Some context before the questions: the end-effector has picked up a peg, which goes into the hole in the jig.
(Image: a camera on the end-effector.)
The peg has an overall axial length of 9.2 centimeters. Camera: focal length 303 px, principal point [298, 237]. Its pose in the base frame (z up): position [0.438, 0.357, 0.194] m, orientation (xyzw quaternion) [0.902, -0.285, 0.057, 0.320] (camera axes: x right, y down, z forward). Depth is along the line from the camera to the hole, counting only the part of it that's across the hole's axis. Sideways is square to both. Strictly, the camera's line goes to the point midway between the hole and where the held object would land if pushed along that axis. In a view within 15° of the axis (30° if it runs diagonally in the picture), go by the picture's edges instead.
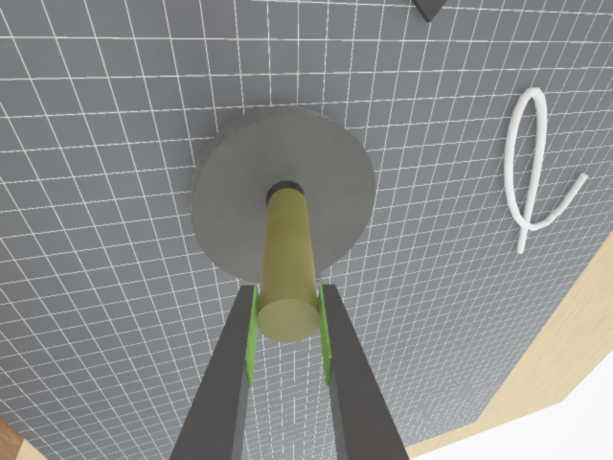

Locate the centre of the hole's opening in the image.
[285, 198]

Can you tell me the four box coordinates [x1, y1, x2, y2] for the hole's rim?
[266, 181, 303, 215]

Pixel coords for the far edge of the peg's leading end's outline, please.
[295, 220]

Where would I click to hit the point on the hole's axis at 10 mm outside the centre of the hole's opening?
[289, 206]

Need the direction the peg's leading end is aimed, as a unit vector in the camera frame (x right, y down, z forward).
[-0.03, -0.55, 0.83]

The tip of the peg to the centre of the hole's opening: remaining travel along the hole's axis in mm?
11 mm

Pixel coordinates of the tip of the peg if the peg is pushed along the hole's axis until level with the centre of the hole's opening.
[283, 198]

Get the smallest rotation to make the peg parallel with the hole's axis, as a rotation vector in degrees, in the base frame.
[8, 12, 0]

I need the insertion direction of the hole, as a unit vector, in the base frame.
[0.00, 0.00, -1.00]

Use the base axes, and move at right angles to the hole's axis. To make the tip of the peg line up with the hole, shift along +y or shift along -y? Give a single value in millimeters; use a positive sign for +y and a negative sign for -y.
-1

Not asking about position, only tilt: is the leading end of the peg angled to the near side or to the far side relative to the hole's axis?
far side

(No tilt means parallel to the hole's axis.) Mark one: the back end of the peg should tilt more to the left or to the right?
right

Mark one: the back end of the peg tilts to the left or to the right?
left

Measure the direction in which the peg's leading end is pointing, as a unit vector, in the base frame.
[0.21, -0.14, -0.97]

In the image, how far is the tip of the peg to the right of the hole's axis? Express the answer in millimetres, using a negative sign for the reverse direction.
-1

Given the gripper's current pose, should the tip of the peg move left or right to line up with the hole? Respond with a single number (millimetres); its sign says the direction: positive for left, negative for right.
-1
